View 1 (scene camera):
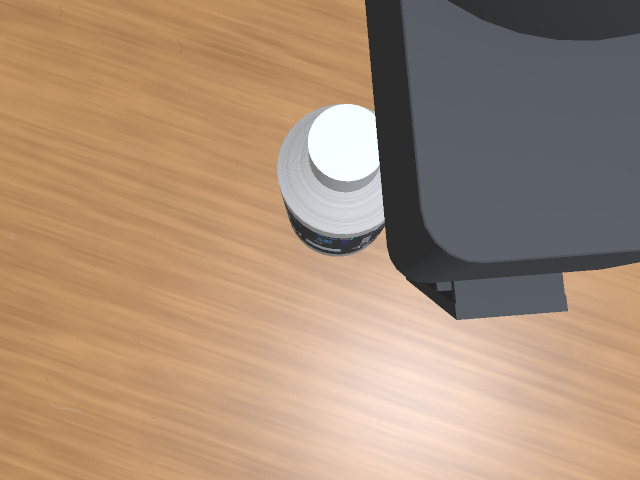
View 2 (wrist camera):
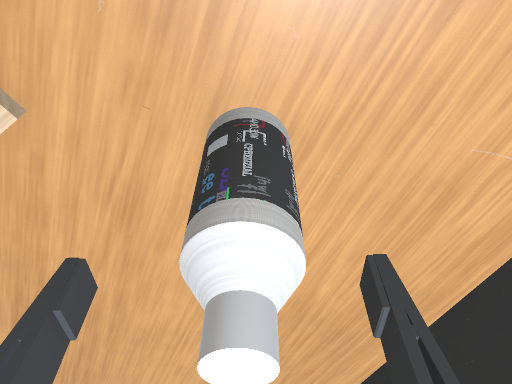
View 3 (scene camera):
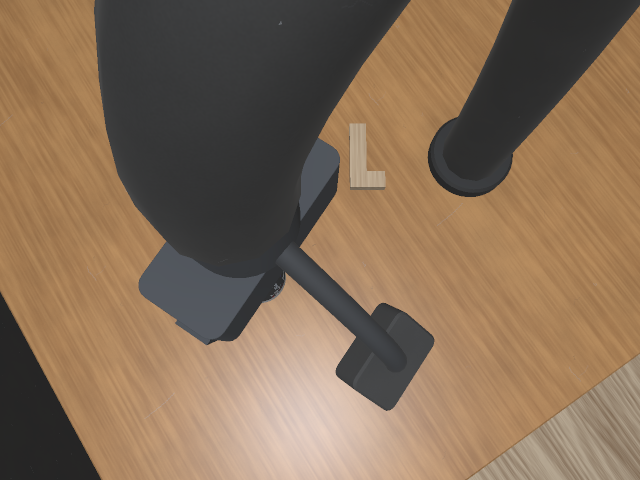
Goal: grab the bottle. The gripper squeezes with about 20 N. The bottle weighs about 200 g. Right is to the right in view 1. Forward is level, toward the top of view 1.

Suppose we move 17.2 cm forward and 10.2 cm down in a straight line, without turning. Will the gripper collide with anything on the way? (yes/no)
yes
